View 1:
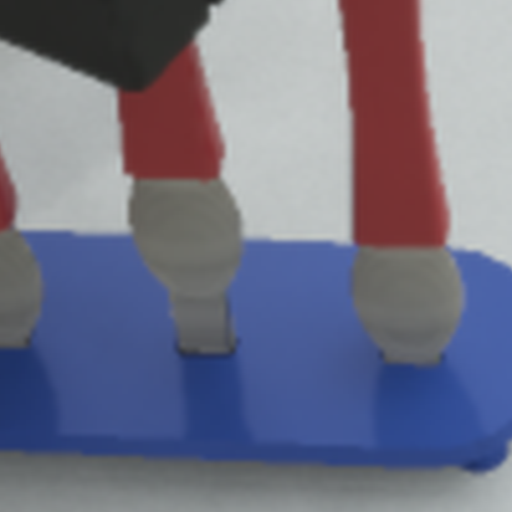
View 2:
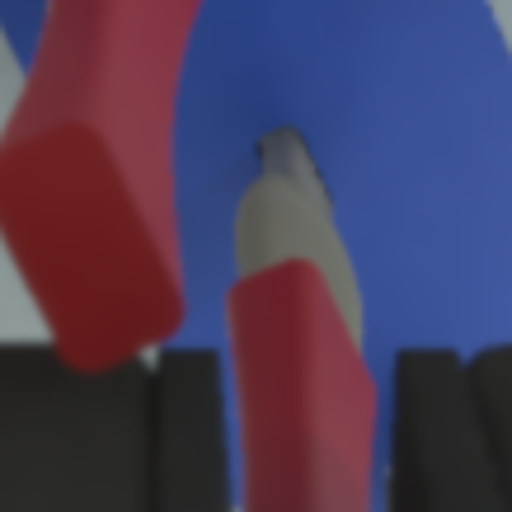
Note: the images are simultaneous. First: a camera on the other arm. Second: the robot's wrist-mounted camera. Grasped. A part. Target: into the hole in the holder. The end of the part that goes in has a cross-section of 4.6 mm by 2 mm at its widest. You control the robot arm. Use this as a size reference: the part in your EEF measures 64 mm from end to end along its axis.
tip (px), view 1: (207, 343)
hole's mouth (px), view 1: (206, 345)
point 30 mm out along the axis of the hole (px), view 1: (163, 102)
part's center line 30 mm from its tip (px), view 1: (164, 100)
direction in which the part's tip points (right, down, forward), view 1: [0.01, 0.64, 0.77]
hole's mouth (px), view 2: (294, 176)
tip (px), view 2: (296, 177)
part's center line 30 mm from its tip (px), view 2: (302, 407)
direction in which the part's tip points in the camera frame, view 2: [0.05, -0.43, 0.90]
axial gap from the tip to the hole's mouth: 0.2 mm
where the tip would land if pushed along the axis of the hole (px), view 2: (295, 176)
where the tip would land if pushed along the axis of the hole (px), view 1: (207, 344)
